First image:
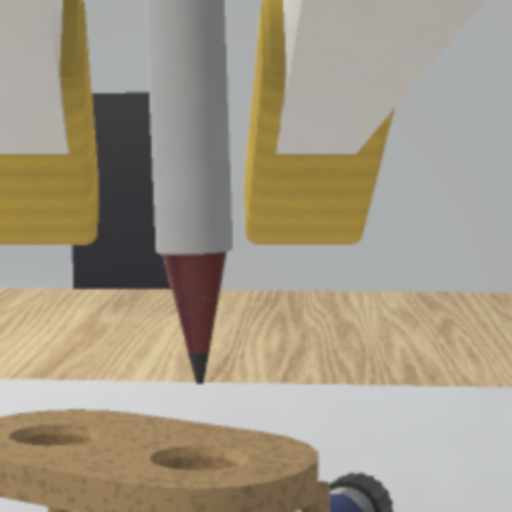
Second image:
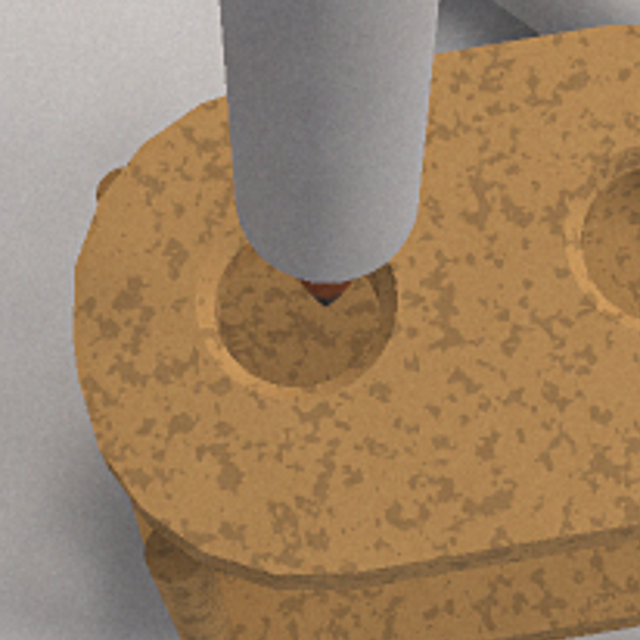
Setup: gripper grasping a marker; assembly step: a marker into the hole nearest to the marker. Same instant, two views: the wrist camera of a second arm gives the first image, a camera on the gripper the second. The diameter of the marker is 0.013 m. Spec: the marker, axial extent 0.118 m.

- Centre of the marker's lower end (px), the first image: (200, 384)
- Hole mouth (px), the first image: (198, 457)
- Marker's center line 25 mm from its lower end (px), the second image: (327, 184)
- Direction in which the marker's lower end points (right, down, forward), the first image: [0.04, 0.98, 0.17]

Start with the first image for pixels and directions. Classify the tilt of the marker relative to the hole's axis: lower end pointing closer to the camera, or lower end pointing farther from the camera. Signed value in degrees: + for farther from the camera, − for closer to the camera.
-1
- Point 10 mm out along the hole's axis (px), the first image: (198, 400)
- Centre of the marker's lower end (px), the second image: (326, 297)
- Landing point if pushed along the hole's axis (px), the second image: (331, 341)

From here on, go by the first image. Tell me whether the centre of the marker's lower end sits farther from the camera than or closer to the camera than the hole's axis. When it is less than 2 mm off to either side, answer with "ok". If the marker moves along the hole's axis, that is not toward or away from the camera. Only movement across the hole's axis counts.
Farther

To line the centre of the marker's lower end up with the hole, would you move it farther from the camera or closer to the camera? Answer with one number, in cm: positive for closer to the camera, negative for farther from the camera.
0.45
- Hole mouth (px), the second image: (296, 300)

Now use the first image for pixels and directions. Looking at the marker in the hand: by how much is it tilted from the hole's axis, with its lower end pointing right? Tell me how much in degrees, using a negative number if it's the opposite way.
2

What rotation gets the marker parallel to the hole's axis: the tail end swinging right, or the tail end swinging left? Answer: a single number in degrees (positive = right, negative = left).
2
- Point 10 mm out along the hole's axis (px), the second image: (291, 262)
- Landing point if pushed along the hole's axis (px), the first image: (200, 451)

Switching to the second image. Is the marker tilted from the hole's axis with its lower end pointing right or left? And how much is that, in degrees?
2° left
